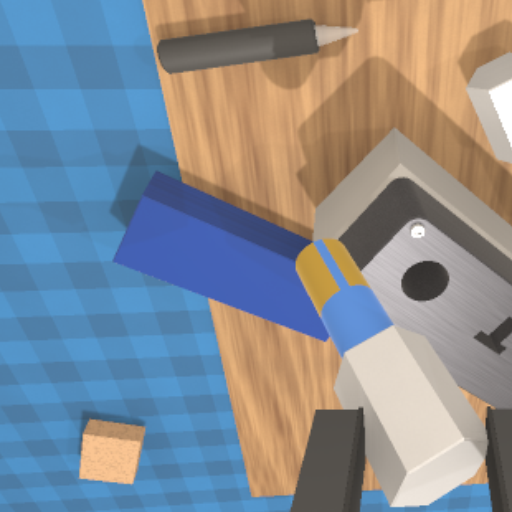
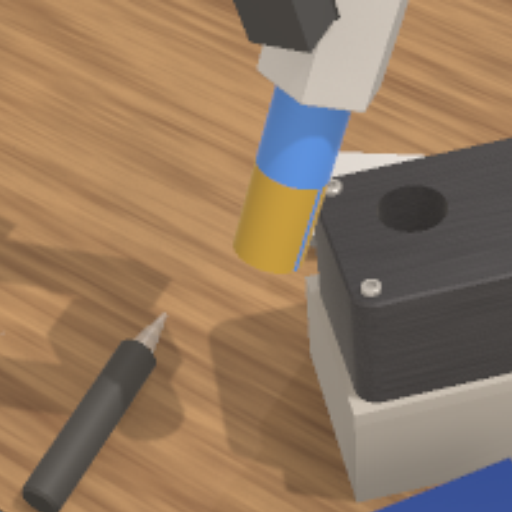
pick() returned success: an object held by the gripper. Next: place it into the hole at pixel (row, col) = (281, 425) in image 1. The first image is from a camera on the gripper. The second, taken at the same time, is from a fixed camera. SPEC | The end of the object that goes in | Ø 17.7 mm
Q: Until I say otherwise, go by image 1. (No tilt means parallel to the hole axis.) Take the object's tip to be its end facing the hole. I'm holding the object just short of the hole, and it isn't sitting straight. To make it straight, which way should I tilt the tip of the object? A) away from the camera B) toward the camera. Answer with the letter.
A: A
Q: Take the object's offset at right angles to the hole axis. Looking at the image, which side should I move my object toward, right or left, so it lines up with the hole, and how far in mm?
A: Right, 33.5 mm
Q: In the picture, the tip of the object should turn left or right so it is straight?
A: right
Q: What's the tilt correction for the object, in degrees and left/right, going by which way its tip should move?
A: 16° right
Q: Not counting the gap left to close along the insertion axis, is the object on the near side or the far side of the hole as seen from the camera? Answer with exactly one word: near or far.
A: near
